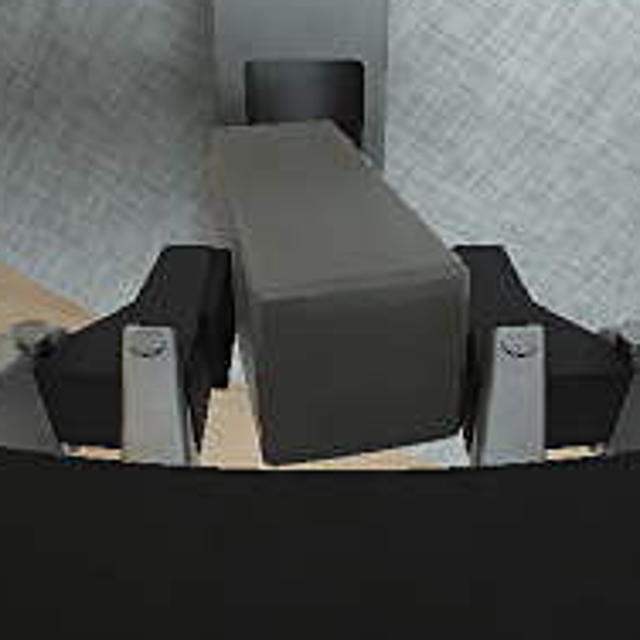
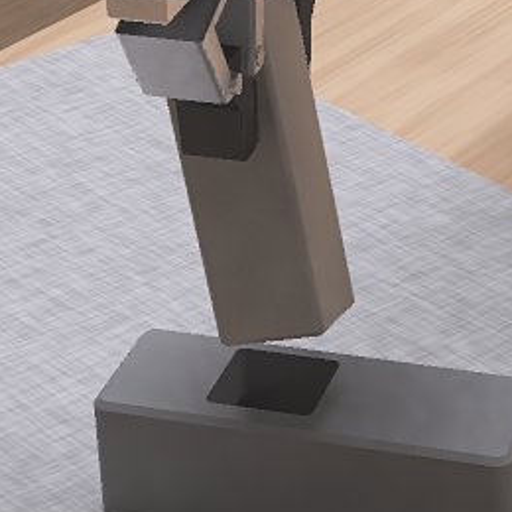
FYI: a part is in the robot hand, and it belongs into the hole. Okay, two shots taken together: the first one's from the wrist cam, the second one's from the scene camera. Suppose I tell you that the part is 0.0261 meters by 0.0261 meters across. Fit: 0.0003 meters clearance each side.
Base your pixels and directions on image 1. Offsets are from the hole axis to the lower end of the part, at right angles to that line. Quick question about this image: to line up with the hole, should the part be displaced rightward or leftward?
It should be displaced rightward.
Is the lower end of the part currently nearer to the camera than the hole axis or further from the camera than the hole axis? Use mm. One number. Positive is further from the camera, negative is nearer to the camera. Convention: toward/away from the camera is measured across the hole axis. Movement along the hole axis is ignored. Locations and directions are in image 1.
+6.9
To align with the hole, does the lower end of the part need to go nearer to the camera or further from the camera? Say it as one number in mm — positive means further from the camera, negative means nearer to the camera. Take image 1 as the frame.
-6.9
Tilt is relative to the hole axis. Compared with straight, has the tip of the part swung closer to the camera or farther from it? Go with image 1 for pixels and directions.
farther
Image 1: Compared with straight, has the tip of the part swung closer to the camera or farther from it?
farther
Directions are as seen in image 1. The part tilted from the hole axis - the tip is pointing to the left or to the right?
left
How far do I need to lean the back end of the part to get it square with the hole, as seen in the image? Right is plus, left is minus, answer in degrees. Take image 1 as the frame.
-11°
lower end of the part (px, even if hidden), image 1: x=274, y=183
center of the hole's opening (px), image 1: x=304, y=114
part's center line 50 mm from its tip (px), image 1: x=322, y=284
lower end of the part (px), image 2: x=289, y=326
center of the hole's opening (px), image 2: x=273, y=381
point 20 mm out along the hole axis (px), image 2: x=271, y=308
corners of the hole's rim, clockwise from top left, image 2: x=238, y=347, x=342, y=361, x=310, y=416, x=203, y=401
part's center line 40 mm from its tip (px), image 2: x=254, y=158
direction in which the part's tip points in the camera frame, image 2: [0.18, 0.93, 0.33]
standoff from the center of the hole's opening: 19.0 mm
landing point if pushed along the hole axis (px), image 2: x=291, y=396
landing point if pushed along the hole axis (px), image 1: x=280, y=138
